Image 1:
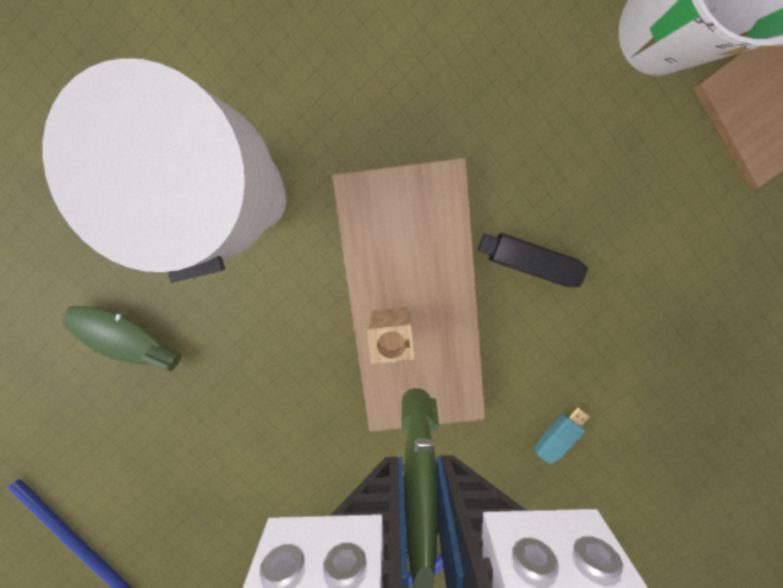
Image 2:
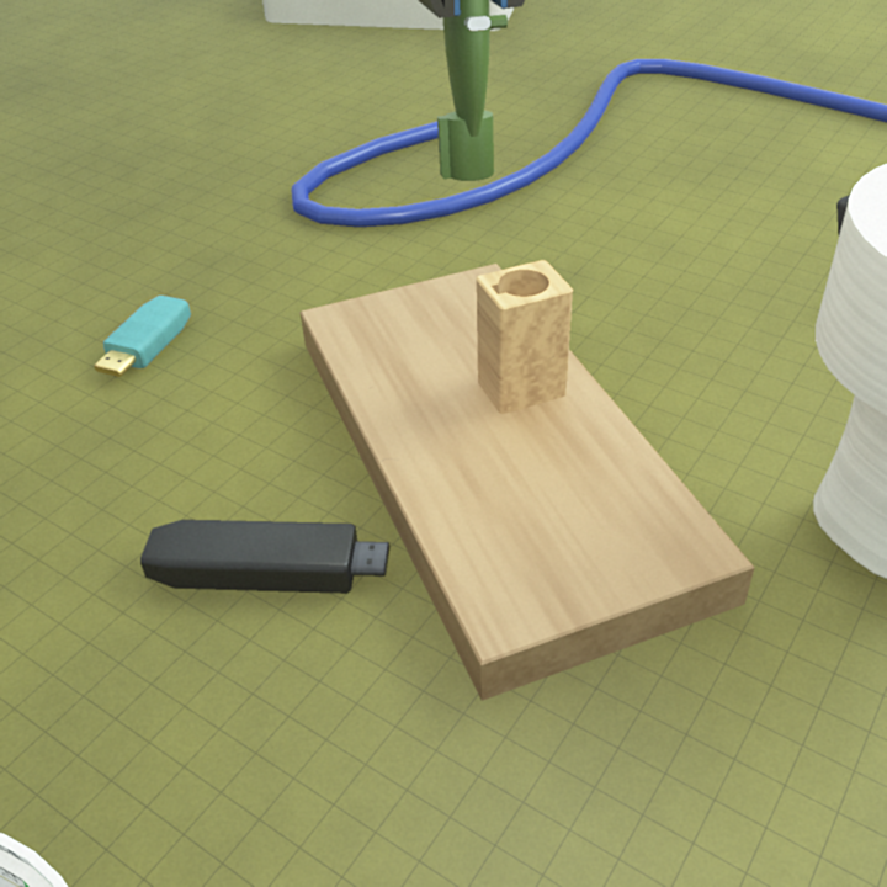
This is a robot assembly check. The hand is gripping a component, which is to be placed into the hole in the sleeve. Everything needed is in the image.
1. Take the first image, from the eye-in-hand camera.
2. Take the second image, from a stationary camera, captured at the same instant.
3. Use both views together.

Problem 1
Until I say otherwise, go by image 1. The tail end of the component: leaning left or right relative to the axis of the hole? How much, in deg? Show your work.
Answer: Leading end at (416, 399)
50 mm back along its center line: (423, 572)
If it were straight, that would be at (433, 535)
The difference has a component of 12.3 px left
At about 5.4 px/mm, that's 12.3 / 5.4 = 2.3 mm
Its tail end leans asin(2.3 / 50) = 3° that way, so its leading end points right
Answer: Left, 3°

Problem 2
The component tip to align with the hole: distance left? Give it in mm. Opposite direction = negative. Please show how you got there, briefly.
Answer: Leading end at (416, 399), hole at (391, 345)
Gap along the axis ≈ 20.5 mm
Pushed straight in, it lands at (412, 372)
Its miss has a component of 19.6 px right
Scale that way ≈ 2.69 px/mm
Offset = 19.6 / 2.69 = 7.3 mm
Answer: 7.3

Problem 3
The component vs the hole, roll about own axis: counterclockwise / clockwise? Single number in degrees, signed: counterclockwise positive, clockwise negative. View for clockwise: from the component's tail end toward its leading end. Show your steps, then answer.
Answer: Across its leading end, its midline runs from (400, 398) to (432, 400)
Matched to the hole, that would run from (400, 400) to (432, 398)
So it's rolled about 11° clockwise
Answer: -11

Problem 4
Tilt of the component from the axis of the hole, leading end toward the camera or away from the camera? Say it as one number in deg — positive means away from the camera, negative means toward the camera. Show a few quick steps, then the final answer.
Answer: Leading end at (416, 399)
50 mm back along its center line: (423, 572)
If it were straight, that would be at (433, 535)
The difference has a component of 40.5 px away from the camera
At about 4.48 px/mm, that's 40.5 / 4.48 = 9.0 mm
Its tail end leans asin(9.0 / 50) = 10° that way, so its leading end points toward the camera
Answer: -10

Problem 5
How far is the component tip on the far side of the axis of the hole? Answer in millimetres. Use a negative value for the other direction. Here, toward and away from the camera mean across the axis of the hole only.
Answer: 11.3

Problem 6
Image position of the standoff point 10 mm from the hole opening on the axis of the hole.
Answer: (391, 355)

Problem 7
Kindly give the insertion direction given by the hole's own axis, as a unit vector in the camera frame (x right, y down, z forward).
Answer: [0.00, -0.20, 0.98]

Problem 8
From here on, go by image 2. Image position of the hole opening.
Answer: (523, 282)

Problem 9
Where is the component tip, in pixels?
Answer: (471, 174)

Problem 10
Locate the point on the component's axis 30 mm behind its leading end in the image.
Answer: (465, 13)

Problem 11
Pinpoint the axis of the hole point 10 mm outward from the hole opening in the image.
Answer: (524, 240)

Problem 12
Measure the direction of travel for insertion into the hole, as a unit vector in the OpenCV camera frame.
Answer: [0.04, 0.75, 0.67]

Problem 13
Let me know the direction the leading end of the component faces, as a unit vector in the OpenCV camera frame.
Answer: [0.05, 0.86, 0.51]

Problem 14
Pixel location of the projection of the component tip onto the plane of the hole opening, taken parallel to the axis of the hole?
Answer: (472, 263)
